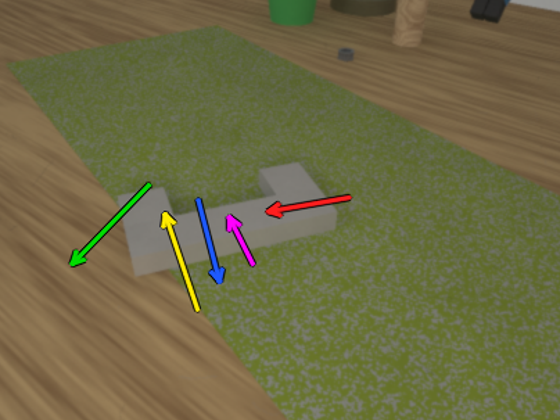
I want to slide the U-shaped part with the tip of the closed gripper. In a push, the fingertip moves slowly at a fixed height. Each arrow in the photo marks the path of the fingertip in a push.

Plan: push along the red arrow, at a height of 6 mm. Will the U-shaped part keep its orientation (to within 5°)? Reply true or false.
true

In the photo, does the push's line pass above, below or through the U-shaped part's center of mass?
Through it

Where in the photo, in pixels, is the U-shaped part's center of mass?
[229, 217]

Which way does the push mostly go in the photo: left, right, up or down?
left

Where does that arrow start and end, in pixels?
From [349, 197] to [268, 211]
